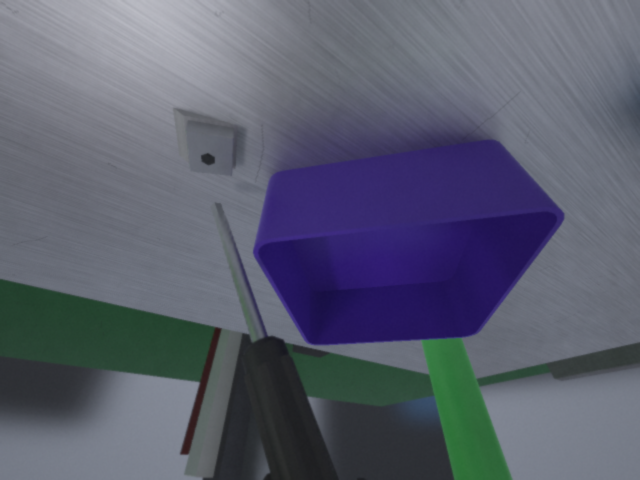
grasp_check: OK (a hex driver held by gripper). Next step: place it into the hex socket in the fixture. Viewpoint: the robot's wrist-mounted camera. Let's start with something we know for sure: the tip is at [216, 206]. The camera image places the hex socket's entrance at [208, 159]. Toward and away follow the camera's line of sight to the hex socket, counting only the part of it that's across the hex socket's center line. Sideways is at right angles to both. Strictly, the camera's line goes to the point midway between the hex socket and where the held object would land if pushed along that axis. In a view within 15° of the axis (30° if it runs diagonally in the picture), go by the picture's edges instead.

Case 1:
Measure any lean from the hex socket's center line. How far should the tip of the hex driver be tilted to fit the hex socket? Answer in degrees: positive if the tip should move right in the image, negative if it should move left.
+15°
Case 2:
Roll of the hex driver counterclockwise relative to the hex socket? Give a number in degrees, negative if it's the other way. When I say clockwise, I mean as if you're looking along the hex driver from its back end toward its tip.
16
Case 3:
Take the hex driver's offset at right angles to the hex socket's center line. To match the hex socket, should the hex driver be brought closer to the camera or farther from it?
Closer
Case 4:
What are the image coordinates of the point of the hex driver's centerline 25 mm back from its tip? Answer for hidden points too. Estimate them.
[226, 238]
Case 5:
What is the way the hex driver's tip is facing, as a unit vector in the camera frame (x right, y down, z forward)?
[-0.43, -0.75, 0.50]
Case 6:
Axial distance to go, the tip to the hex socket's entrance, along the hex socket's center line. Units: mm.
6.9 mm
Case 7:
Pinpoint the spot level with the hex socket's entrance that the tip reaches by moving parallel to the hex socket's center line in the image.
[216, 198]
